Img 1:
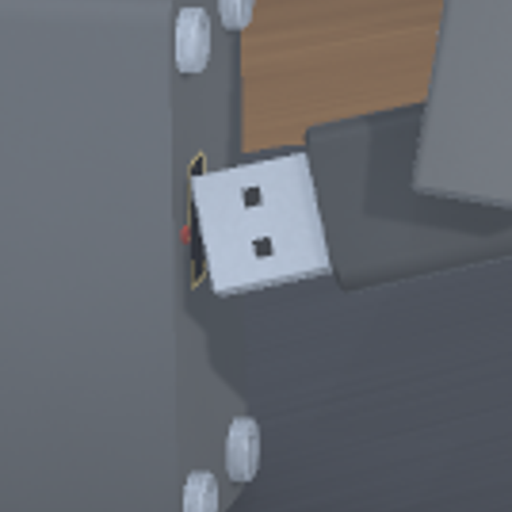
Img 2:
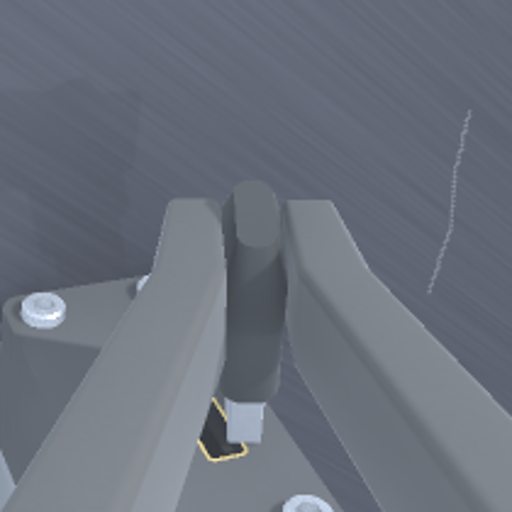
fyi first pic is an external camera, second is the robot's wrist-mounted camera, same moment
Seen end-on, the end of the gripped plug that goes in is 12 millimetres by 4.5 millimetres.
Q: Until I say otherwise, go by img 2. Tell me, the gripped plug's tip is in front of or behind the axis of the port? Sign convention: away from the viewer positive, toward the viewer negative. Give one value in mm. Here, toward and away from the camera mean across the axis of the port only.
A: 3

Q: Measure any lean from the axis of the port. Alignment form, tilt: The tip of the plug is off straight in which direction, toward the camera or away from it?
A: The tip is off straight by 17° away from the camera.

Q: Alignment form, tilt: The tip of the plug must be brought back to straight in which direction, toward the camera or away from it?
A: The tip must be brought back 17° toward the camera.

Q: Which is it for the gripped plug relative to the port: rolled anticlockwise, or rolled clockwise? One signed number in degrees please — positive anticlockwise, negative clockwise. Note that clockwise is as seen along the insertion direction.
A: -22

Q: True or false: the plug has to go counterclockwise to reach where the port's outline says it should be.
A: True.
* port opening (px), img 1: (197, 220)
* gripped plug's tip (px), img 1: (204, 237)
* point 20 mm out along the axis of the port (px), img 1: (394, 229)
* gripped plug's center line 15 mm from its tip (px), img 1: (352, 205)
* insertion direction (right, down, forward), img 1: [-1.00, -0.05, -0.02]
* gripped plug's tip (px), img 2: (241, 404)
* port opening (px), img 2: (208, 424)
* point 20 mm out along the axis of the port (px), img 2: (225, 299)
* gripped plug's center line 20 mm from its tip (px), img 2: (248, 309)
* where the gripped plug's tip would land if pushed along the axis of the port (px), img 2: (240, 415)
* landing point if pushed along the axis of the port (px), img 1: (185, 236)

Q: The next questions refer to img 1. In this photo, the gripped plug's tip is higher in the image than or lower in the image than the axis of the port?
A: lower

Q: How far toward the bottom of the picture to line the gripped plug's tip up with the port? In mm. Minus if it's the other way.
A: -2

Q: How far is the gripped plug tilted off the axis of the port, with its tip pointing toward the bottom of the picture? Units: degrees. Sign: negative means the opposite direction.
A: 15

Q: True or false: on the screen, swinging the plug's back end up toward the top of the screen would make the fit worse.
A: True
